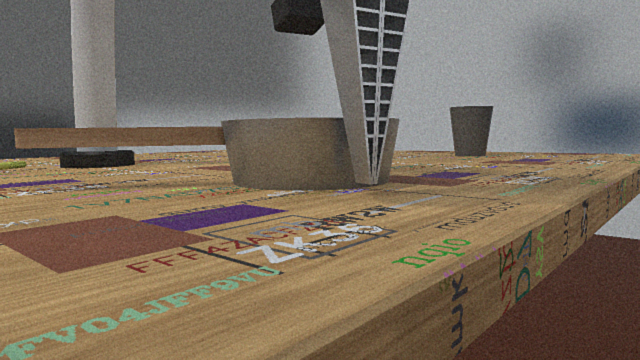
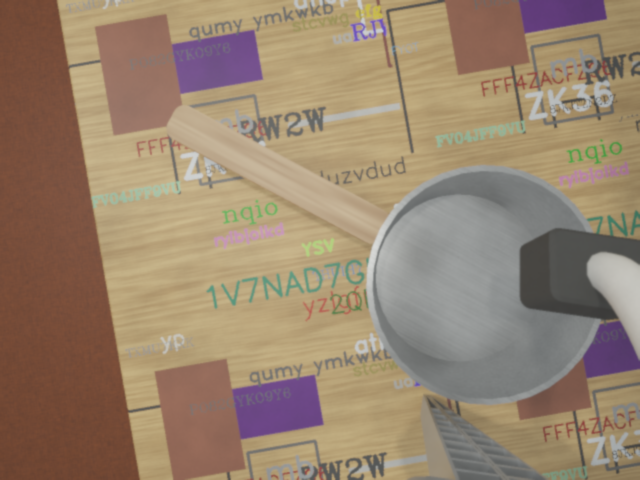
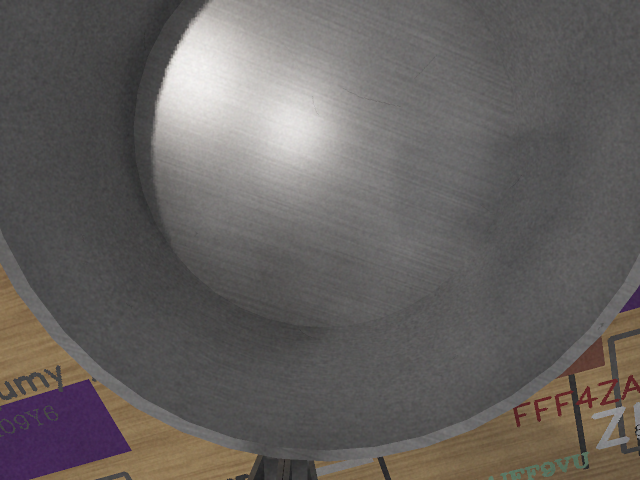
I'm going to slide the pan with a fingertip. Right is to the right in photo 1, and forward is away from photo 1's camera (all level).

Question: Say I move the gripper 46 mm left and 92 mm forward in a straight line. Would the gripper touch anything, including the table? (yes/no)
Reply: yes
